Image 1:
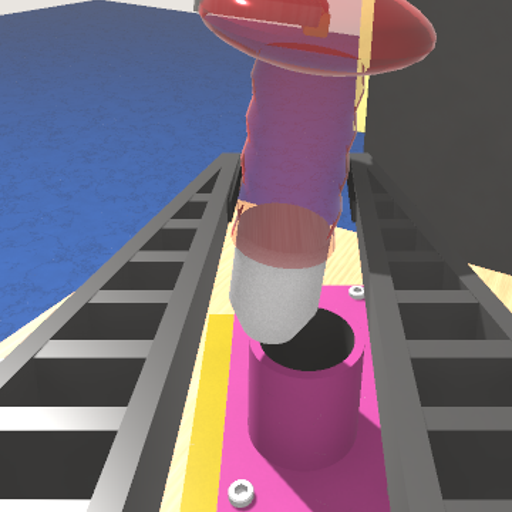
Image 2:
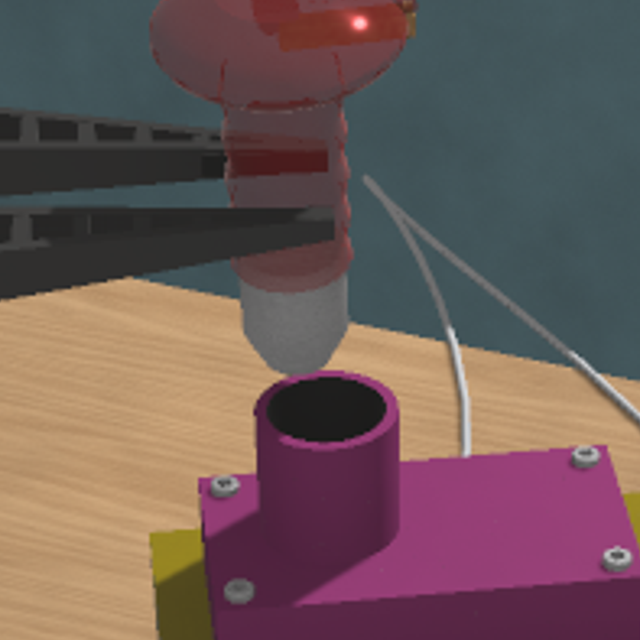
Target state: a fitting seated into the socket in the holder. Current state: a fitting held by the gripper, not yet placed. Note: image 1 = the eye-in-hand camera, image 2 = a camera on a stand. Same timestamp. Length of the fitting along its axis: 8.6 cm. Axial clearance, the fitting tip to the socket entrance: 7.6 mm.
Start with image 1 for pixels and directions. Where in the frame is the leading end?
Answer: (269, 324)
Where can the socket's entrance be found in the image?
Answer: (307, 336)
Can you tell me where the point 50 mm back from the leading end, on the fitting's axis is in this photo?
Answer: (298, 139)
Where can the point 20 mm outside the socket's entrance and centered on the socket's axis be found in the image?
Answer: (310, 269)
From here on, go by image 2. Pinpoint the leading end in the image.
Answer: (297, 354)
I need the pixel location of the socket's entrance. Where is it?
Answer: (326, 409)
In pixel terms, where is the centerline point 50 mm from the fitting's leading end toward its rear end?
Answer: (285, 151)
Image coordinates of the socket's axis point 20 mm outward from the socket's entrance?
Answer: (323, 325)
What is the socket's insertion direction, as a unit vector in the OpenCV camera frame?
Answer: [0.03, 0.76, 0.65]
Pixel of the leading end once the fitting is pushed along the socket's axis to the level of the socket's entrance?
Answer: (298, 385)
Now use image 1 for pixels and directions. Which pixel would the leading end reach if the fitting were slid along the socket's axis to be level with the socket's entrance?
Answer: (269, 349)
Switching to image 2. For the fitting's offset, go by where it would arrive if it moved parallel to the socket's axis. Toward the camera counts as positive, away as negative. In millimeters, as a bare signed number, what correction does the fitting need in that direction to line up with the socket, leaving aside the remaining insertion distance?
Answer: 9.4
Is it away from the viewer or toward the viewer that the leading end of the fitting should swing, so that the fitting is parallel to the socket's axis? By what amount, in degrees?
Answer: toward, 6.2°
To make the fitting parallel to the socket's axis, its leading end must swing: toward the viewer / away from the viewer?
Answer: toward
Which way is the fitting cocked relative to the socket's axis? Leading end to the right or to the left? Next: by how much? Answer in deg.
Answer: right, 1.0°
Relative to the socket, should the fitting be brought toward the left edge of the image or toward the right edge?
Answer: It should be brought toward the right edge.
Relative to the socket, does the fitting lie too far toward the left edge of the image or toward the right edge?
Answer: It lies too far toward the left edge.
